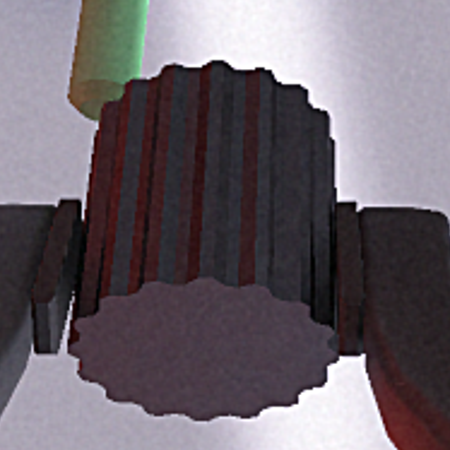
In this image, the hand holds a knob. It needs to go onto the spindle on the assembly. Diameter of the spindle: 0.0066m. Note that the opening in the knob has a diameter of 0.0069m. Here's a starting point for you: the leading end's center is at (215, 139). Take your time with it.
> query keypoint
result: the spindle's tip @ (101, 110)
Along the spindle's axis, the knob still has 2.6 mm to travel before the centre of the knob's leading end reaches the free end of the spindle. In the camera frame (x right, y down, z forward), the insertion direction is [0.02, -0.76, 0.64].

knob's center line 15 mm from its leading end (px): (208, 277)
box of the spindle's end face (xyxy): [79, 98, 122, 122]
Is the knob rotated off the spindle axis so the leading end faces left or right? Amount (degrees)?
0°
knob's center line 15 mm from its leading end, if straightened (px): (205, 286)
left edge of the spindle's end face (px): (79, 108)
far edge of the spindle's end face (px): (100, 122)
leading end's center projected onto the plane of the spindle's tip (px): (217, 116)
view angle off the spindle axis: 57°
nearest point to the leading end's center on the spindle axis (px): (97, 133)
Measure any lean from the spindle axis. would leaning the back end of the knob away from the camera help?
yes
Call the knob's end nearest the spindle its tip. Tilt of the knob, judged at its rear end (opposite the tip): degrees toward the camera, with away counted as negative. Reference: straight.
6°
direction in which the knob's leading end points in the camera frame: [0.00, -0.69, 0.72]
